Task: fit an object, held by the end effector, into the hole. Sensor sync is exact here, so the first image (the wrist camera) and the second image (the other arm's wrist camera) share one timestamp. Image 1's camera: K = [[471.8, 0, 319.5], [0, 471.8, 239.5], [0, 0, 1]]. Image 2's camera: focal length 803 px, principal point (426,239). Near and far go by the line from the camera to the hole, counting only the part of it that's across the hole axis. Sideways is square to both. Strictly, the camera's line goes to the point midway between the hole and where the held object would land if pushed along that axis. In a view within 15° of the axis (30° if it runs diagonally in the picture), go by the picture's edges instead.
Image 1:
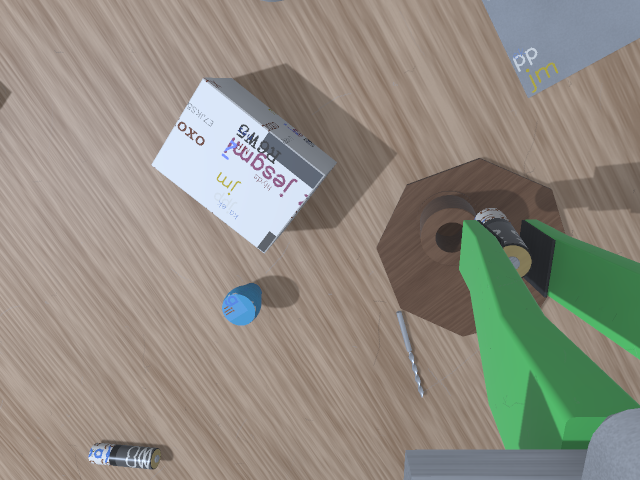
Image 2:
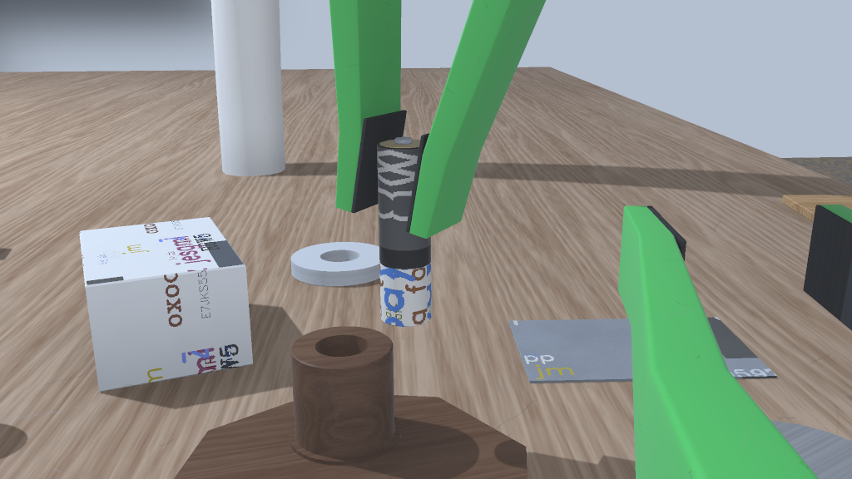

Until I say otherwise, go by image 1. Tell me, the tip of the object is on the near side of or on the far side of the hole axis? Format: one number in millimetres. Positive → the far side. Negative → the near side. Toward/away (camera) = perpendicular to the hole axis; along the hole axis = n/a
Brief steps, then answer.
Image 1: tip at (490,223), hole at (451,237)
Image 2: tip at (406,318), hole at (342,345)
Let g be the gap along the axis, d the offset away from image 1's camera, and s the offset to the right in image 1
s ≈ 18.1 mm
In image 1 it looks -2.5 mm out along the axis: 0.32 g + 0.94 d - 0.12 s = -2.5
In image 2 it looks 6.8 mm out along the axis: 0.91 g - 0.4 d - 0.08 s = 6.8
Solving: g = 7.8 mm, d = -3.0 mm
Answer: -3.0
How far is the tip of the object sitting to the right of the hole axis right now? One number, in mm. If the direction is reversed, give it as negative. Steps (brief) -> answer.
Tip at (490,223), hole at (451,237)
Gap along the axis ≈ 7.6 mm
Pushed straight in, it lands at (487,218)
Its miss has a component of 40.2 px right
Scale that way ≈ 2.22 px/mm
Offset = 40.2 / 2.22 = 18.1 mm
Answer: 18.1
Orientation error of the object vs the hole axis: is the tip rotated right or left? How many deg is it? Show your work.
Tip at (490,223)
30 mm back along its center line: (501,244)
If it were straight, that would be at (501,244)
The difference has a component of 0.0 px right
At about 2.72 px/mm, that's 0.0 / 2.72 = 0.0 mm
Its tail end leans asin(0.0 / 30) = 0° that way
Answer: 0 deg
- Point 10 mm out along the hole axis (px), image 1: (453,244)
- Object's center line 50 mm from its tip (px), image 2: (403,143)
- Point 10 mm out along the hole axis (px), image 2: (340,312)
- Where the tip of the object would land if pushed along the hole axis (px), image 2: (406,342)
